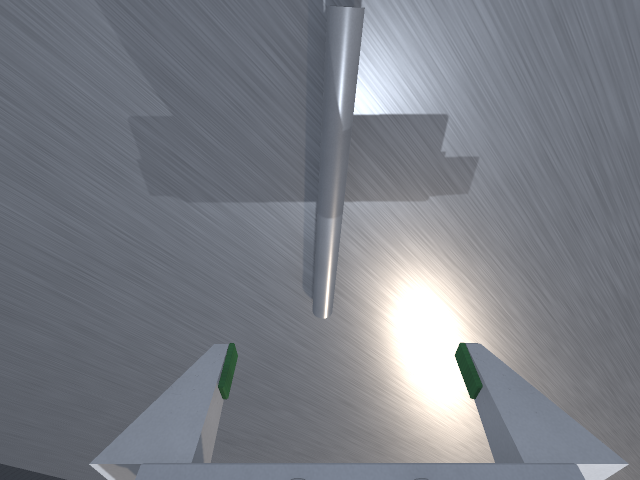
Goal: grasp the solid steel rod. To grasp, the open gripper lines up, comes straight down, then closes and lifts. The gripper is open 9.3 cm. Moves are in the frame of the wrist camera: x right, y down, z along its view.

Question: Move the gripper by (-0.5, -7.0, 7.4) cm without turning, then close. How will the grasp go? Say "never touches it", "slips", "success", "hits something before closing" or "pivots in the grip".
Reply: success

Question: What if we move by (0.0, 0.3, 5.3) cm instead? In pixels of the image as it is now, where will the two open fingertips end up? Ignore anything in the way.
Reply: (260, 323) and (417, 322)

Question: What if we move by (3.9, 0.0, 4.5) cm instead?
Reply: (326, 321) and (491, 321)

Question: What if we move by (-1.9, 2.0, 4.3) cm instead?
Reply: (223, 358) and (389, 357)
